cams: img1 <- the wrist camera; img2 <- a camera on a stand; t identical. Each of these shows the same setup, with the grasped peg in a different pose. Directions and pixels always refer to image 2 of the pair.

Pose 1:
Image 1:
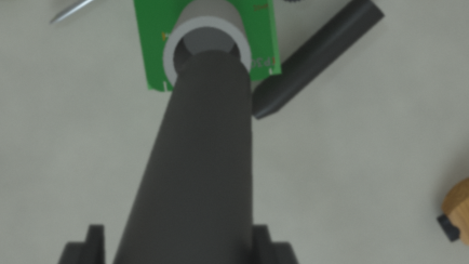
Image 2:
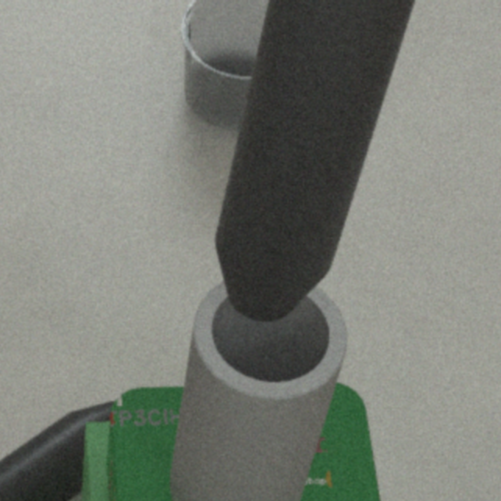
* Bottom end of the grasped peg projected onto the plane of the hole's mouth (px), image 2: [253, 329]

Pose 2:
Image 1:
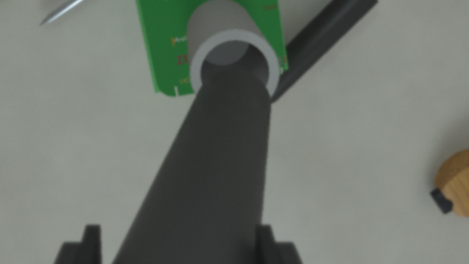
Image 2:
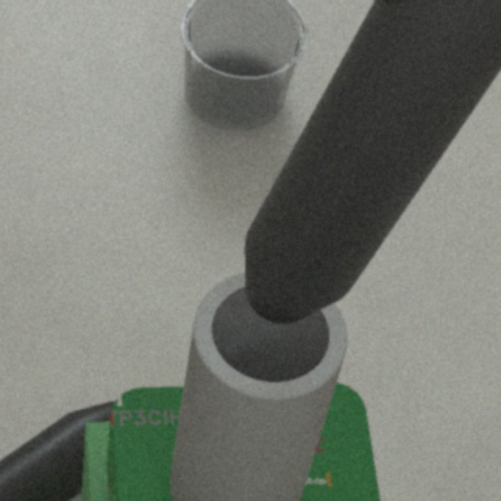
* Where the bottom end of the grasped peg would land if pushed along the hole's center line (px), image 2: [271, 321]

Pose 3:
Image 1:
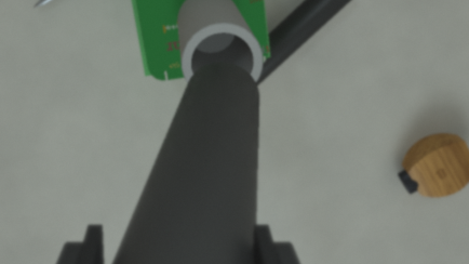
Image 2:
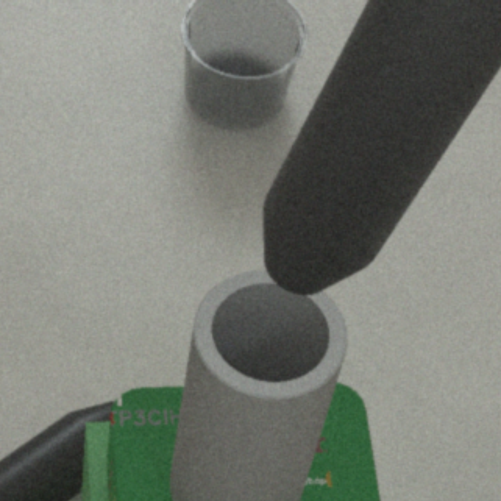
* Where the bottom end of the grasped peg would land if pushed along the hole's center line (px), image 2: [279, 342]

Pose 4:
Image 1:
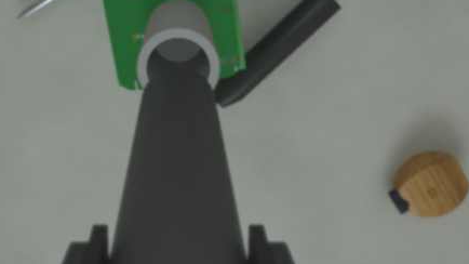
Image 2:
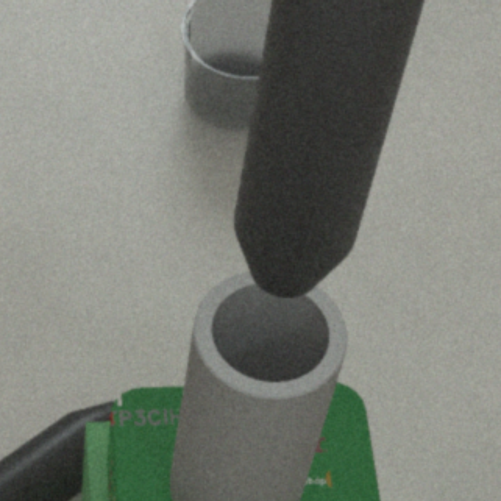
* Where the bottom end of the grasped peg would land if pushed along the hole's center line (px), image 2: [270, 331]

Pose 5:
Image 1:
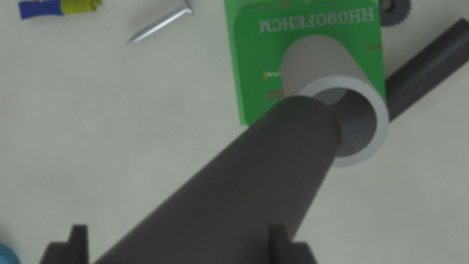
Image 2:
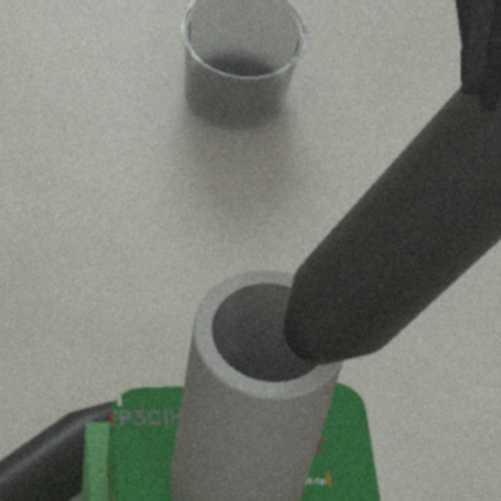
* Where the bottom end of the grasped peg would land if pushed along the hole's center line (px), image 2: [312, 340]

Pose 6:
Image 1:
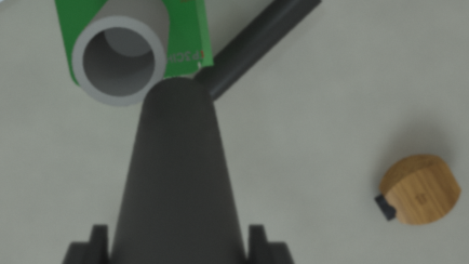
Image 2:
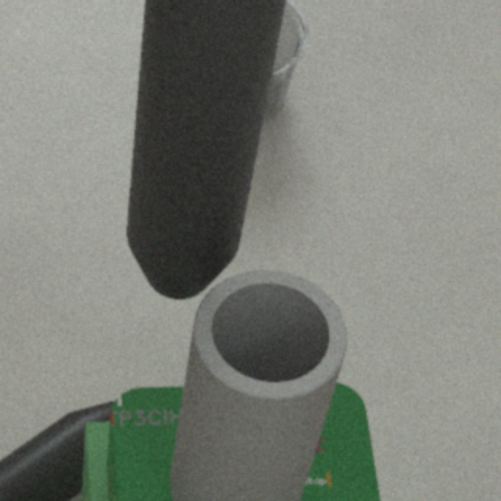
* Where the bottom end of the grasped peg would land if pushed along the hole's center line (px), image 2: [178, 272]
